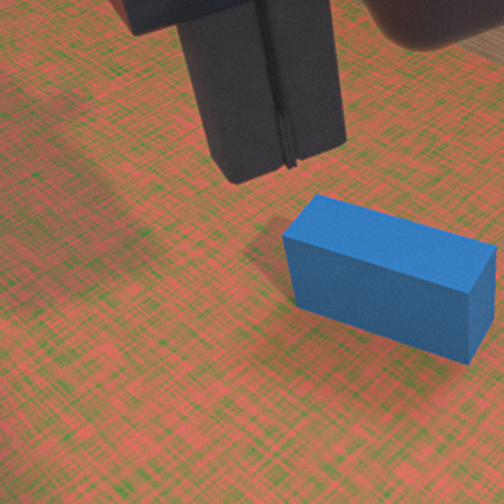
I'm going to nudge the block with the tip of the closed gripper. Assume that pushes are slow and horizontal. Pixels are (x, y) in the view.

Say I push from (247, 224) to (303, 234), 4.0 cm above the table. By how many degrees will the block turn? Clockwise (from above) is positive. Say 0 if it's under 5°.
0

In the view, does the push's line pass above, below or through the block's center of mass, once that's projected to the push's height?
Through it

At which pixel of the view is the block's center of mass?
(391, 278)
